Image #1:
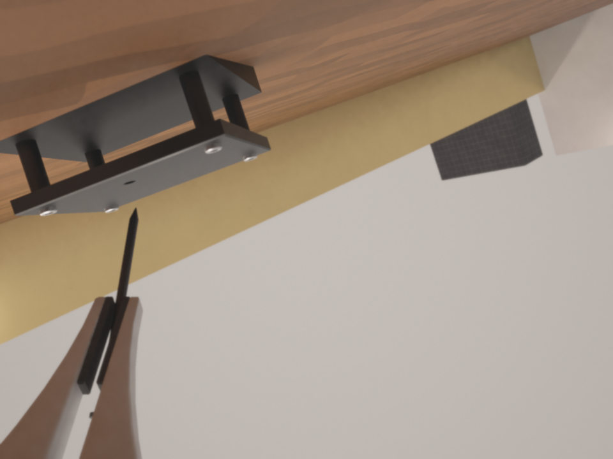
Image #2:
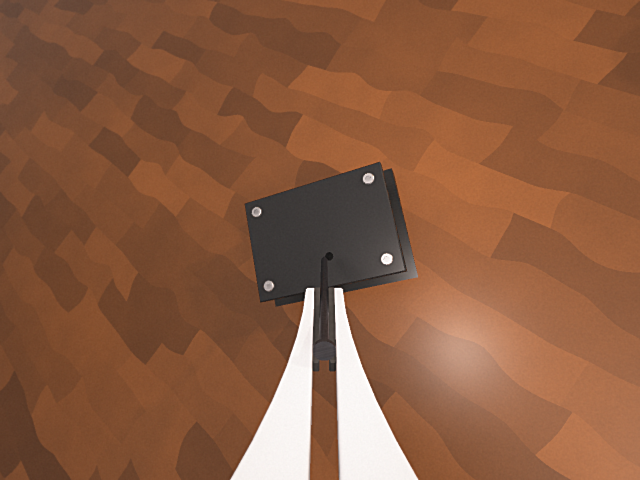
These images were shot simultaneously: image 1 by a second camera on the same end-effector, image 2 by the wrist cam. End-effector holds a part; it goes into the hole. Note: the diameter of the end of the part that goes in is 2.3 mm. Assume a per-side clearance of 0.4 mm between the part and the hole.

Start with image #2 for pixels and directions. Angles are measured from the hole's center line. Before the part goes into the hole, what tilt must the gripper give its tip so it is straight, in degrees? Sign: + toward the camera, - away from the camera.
+24°
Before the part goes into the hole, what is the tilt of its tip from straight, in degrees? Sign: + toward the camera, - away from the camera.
-24°
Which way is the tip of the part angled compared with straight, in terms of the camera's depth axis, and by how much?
Away from the camera, 24°
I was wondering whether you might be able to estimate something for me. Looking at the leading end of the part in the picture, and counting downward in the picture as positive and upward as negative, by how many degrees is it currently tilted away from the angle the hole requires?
-22°
